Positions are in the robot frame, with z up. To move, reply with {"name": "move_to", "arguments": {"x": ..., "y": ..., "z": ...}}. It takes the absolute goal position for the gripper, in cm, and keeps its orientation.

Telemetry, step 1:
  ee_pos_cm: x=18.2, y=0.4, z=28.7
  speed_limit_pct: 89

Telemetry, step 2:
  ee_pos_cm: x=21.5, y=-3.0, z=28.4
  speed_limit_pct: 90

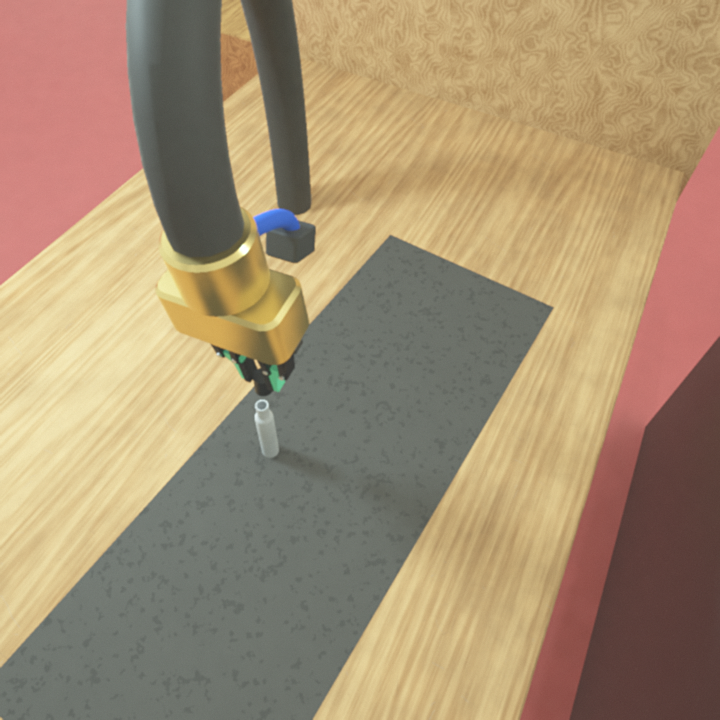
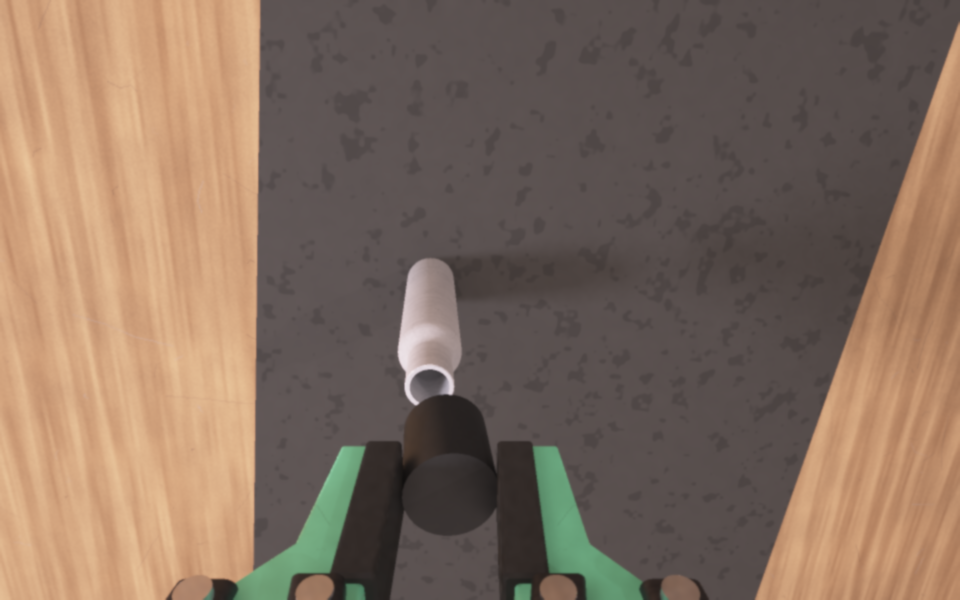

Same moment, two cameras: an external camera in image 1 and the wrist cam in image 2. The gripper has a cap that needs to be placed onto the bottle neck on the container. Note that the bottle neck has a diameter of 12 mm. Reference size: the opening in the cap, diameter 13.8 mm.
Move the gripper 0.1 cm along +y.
{"name": "move_to", "arguments": {"x": 21.5, "y": -2.9, "z": 28.4}}
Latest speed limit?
90%
